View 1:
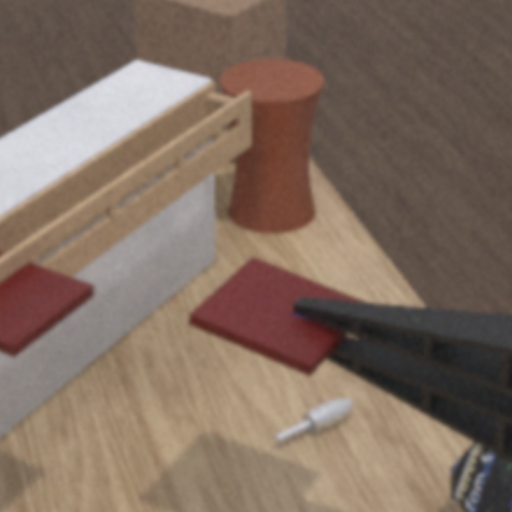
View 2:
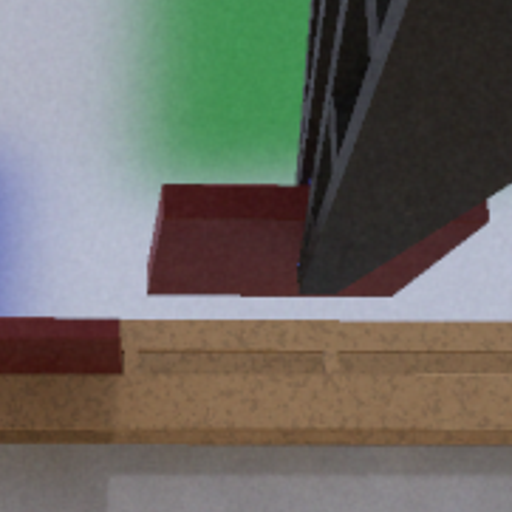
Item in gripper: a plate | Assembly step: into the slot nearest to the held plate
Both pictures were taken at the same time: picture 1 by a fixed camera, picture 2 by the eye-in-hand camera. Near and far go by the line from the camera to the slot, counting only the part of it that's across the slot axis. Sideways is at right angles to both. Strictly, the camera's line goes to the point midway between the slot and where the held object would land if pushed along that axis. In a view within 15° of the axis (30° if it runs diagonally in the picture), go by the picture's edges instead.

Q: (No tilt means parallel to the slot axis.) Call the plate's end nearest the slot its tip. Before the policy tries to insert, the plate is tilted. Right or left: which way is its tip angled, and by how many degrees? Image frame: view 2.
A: Left, 3 degrees
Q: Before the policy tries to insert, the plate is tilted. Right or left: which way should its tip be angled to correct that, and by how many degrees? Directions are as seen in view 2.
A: Right, 3 degrees
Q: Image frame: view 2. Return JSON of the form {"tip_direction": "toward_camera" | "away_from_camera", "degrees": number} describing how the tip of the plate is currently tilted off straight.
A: {"tip_direction": "away_from_camera", "degrees": 5}
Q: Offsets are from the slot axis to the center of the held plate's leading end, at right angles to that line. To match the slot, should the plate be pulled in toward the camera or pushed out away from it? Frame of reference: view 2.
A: Pushed out
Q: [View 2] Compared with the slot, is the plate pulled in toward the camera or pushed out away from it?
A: Pulled in
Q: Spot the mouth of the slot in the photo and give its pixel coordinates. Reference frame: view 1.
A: (75, 236)
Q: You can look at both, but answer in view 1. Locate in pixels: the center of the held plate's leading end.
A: (221, 289)
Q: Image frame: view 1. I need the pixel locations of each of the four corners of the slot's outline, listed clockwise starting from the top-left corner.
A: (37, 256), (110, 205), (111, 218), (38, 269)
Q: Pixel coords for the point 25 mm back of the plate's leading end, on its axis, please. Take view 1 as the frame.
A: (276, 312)
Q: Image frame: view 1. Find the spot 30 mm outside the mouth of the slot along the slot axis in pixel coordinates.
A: (133, 256)
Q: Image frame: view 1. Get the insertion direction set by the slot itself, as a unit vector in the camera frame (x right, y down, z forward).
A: [-0.86, -0.25, 0.45]
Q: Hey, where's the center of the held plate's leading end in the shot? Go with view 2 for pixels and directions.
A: (268, 283)
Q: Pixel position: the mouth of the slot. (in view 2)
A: (231, 362)
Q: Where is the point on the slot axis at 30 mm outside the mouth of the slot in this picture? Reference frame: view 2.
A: (243, 331)
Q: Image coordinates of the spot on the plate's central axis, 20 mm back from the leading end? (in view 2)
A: (286, 258)
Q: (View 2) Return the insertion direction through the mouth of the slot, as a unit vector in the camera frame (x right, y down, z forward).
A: [-0.01, 0.25, 0.97]
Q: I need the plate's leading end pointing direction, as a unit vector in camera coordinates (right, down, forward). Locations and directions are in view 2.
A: [-0.03, 0.15, 0.99]
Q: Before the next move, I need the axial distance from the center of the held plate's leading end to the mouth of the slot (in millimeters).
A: 72
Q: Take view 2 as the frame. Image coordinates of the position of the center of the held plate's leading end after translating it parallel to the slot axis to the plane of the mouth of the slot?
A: (232, 371)
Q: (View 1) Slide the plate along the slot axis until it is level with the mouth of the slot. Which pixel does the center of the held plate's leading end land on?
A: (76, 241)
